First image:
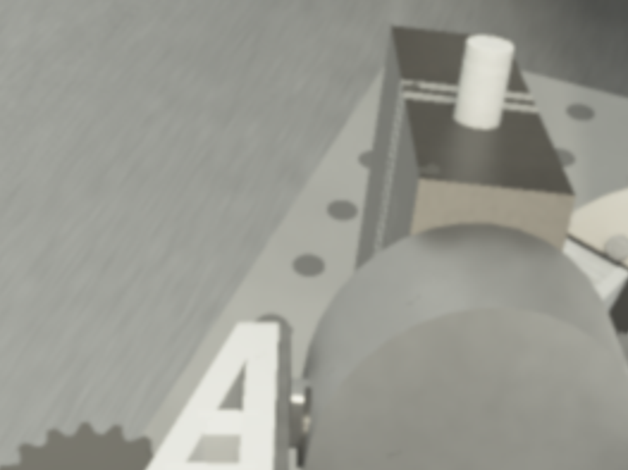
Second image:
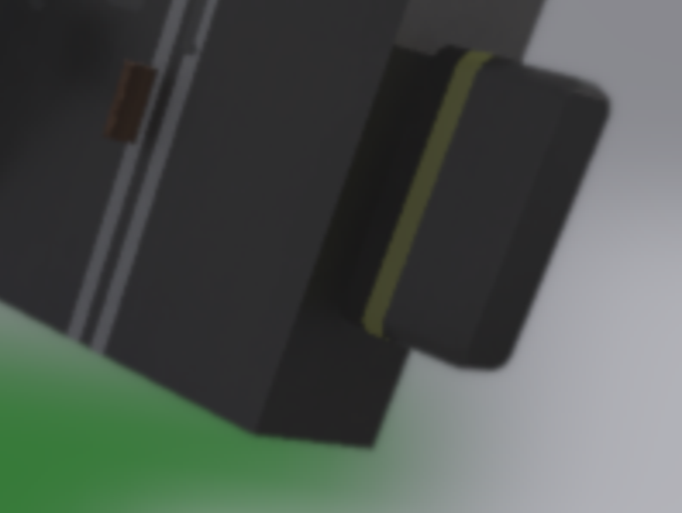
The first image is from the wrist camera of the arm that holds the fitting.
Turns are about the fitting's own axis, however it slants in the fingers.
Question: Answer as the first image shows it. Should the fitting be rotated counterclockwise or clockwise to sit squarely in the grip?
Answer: Counterclockwise
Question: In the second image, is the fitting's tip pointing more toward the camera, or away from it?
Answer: Toward
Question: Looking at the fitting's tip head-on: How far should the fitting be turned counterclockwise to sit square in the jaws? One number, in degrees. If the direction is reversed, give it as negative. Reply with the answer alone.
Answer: -5
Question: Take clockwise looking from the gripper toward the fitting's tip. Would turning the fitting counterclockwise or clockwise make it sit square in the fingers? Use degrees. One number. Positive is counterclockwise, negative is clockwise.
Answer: 5
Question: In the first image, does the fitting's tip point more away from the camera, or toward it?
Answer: Away
